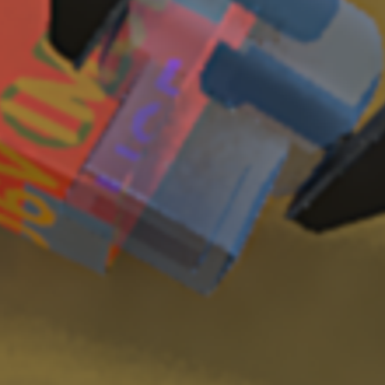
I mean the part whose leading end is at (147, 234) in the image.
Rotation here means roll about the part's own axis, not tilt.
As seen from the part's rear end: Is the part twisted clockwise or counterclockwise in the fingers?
clockwise
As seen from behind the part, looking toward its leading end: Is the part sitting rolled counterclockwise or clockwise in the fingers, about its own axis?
clockwise
